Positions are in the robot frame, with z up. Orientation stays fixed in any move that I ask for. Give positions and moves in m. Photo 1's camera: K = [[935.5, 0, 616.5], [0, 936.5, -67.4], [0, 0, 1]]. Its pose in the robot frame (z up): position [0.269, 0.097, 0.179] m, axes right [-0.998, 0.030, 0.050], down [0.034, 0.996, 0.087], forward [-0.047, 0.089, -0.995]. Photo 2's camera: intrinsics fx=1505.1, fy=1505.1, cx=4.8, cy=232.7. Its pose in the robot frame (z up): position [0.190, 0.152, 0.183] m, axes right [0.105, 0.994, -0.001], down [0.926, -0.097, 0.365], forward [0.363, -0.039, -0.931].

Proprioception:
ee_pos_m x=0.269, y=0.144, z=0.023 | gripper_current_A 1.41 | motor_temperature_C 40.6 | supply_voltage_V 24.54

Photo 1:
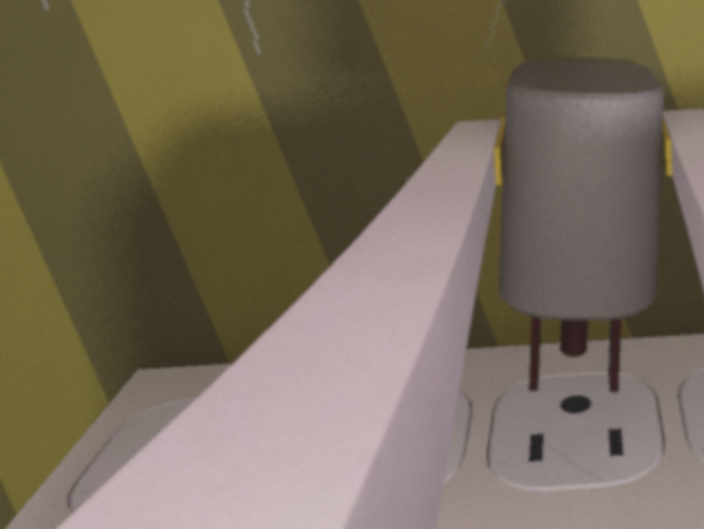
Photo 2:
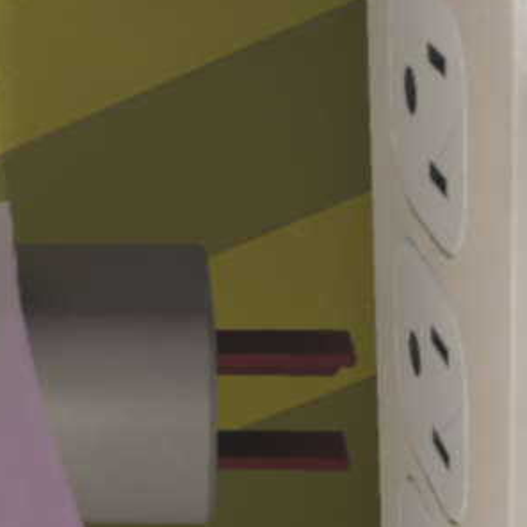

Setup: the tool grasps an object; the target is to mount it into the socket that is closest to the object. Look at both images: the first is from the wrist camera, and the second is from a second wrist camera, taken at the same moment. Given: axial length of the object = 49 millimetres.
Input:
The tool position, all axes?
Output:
x=0.269, y=0.144, z=0.023
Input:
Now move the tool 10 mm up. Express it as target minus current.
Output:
x=0.000, y=0.000, z=0.010
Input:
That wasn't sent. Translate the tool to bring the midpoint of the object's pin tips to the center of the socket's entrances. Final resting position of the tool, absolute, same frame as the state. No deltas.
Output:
x=0.269, y=0.153, z=0.024
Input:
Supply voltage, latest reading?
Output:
24.54 V
